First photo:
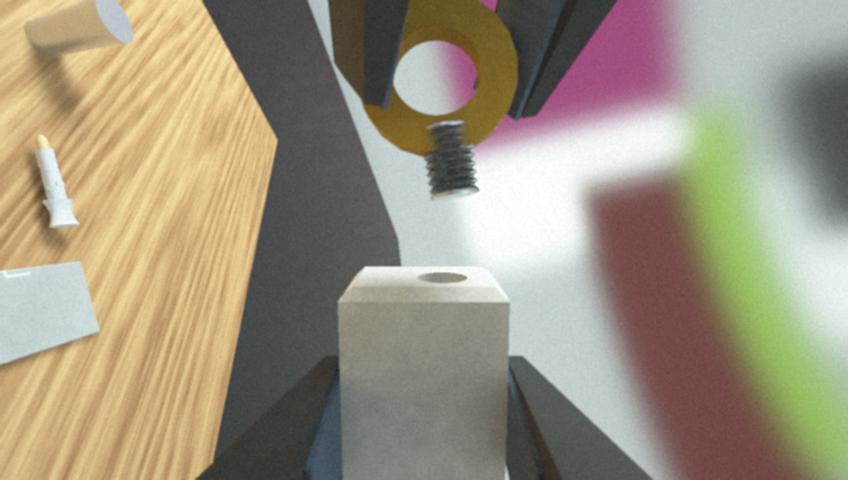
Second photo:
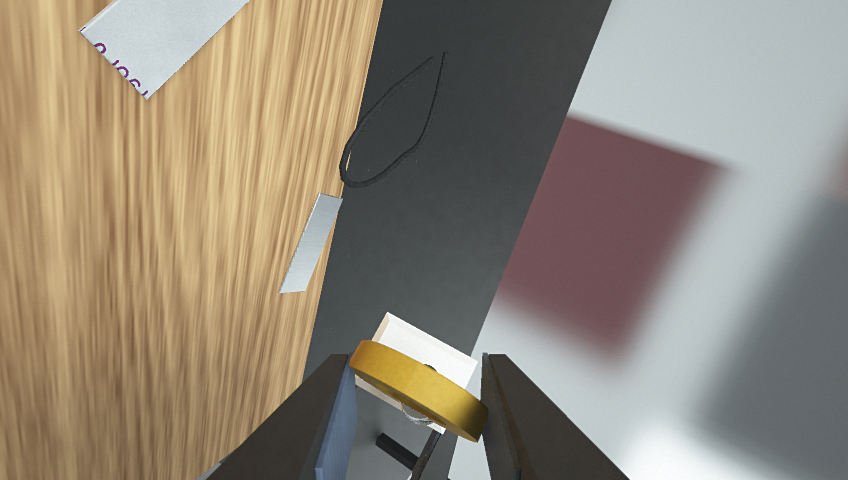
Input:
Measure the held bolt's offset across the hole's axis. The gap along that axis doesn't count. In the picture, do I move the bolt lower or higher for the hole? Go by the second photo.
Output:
Move it higher in the picture.
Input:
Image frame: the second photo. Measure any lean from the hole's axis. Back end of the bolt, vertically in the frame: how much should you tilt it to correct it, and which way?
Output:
12°, down
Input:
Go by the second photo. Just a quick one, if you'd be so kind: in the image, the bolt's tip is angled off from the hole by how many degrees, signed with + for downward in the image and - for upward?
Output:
+12°
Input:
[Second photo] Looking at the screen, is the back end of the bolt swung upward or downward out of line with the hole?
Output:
upward
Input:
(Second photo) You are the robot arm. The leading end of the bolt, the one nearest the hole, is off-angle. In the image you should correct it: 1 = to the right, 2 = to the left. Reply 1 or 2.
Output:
2
